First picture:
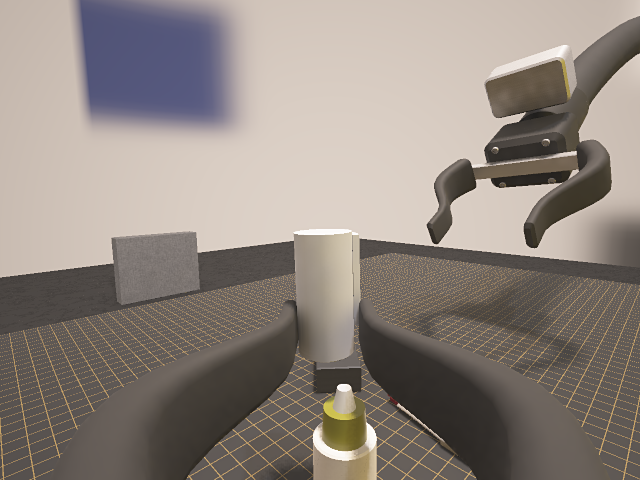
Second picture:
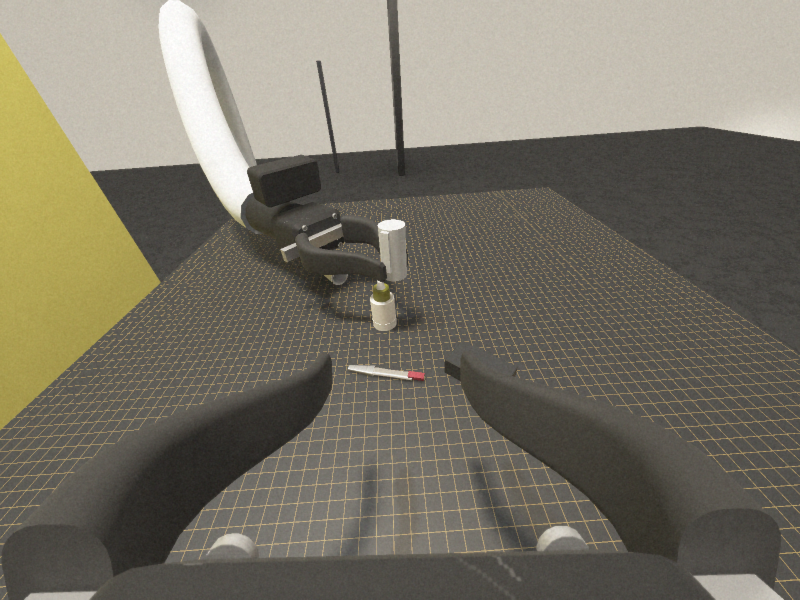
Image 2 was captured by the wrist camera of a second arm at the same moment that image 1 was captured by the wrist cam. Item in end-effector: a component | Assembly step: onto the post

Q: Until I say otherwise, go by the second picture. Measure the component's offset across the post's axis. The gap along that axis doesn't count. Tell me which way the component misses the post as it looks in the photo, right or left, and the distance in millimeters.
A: Right, 12 millimeters

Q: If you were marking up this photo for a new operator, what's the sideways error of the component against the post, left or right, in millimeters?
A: Right, 12 mm

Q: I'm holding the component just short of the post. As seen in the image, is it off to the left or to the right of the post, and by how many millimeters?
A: To the right, 12 mm

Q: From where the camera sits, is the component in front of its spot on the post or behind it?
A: in front

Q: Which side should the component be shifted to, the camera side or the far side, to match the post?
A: The far side, 5 mm.
